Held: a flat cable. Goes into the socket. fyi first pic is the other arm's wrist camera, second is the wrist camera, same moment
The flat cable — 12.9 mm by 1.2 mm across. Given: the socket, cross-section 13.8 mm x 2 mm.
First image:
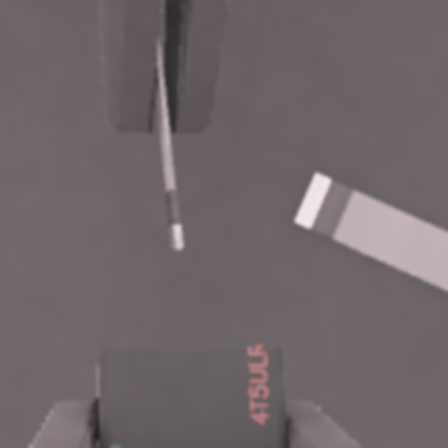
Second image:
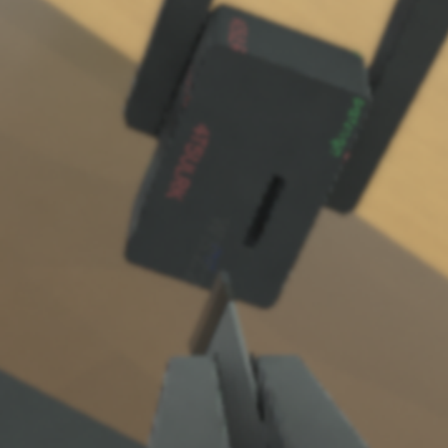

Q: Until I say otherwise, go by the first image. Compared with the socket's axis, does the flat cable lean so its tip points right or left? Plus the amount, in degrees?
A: right, 5°
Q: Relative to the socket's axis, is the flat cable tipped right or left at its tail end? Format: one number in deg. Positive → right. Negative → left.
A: -5
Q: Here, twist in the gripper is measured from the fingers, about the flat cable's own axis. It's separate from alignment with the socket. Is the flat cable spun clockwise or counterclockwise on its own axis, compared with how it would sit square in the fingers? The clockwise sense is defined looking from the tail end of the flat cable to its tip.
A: clockwise
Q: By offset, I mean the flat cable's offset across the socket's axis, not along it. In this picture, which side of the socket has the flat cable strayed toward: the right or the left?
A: It has strayed toward the right.
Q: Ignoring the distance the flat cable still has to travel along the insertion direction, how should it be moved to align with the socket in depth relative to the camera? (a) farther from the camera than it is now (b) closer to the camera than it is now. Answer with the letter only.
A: b
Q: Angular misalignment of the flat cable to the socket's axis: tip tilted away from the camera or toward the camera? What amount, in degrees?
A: away, 9°
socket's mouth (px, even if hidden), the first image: (148, 360)
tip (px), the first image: (177, 249)
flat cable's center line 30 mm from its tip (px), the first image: (158, 76)
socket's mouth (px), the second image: (263, 213)
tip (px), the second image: (207, 308)
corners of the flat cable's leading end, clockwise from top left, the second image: (219, 269), (227, 272), (195, 345), (187, 343)
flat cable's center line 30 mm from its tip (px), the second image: (231, 414)
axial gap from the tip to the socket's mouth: 20 mm
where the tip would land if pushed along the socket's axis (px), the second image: (212, 240)
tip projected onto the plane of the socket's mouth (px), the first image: (179, 363)
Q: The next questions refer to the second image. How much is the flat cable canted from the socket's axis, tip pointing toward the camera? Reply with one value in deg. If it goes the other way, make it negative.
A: -7
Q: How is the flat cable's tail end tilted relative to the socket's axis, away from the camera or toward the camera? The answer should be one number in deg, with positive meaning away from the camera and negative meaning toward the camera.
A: -7
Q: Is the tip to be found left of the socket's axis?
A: yes
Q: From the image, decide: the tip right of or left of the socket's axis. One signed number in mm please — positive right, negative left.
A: -8
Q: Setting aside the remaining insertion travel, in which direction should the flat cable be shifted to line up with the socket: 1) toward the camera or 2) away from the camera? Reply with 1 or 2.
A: 1
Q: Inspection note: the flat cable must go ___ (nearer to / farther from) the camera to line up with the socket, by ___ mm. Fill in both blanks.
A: Nearer to, 5 mm
